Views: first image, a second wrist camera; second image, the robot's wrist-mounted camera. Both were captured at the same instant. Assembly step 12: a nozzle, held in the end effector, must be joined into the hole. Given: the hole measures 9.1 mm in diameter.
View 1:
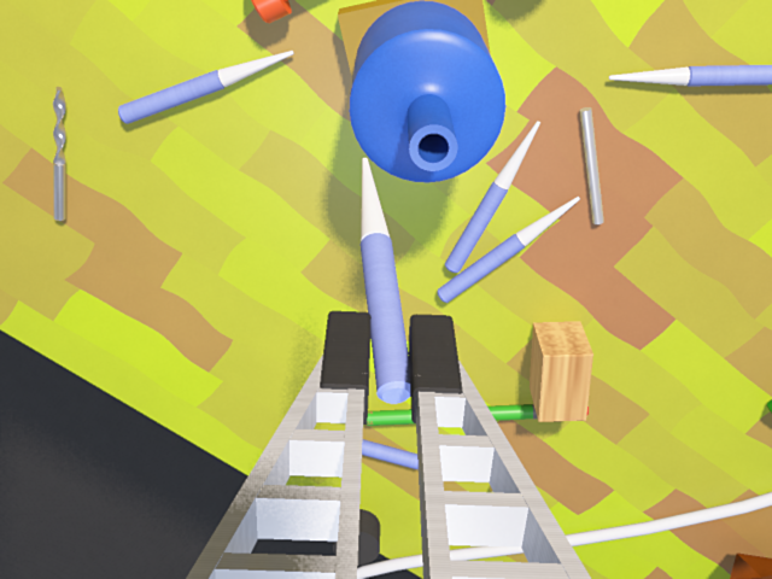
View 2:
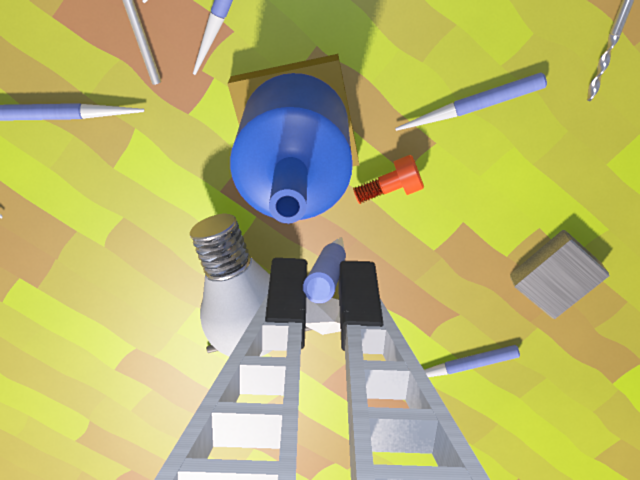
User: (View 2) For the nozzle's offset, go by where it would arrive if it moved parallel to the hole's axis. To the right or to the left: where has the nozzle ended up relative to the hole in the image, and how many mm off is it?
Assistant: To the right, 19 mm
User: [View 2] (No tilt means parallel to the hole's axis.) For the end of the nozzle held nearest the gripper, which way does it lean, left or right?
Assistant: left
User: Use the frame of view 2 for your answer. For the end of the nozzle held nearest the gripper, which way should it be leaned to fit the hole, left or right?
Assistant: right
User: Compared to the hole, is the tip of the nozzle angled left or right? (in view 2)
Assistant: Right.
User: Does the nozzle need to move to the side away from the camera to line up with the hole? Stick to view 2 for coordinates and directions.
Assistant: No
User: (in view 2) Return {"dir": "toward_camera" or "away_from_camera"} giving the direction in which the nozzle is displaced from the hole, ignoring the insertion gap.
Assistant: {"dir": "away_from_camera"}
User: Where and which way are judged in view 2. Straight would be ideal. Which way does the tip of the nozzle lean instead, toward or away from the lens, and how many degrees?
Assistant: Away from the lens, 20°
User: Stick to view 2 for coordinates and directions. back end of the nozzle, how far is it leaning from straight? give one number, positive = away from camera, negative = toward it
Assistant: -20°
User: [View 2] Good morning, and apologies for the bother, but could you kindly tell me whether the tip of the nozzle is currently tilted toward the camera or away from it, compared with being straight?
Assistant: Away
